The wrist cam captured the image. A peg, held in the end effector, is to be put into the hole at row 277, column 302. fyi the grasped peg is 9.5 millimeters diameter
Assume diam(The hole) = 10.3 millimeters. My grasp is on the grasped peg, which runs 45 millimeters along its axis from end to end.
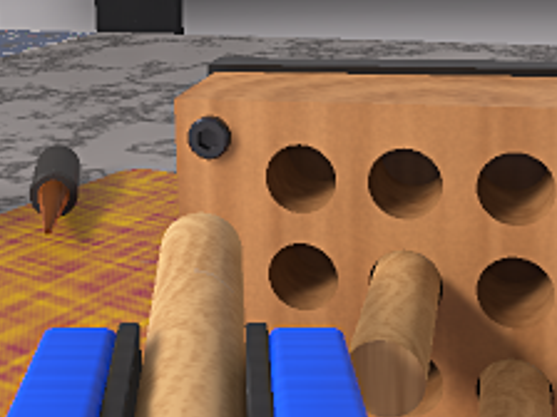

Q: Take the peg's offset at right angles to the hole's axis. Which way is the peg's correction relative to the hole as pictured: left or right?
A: Right
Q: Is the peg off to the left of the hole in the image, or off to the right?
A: It's off to the left.
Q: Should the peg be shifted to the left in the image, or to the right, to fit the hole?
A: It should be shifted to the right.
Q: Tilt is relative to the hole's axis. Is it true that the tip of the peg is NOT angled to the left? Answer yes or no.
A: no
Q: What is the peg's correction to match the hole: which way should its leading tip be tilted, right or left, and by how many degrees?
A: Right, 15 degrees
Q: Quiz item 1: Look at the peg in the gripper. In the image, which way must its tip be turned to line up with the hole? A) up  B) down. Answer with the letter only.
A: B
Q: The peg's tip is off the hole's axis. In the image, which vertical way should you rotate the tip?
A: Down
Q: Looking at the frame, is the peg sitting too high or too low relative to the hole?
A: Too high
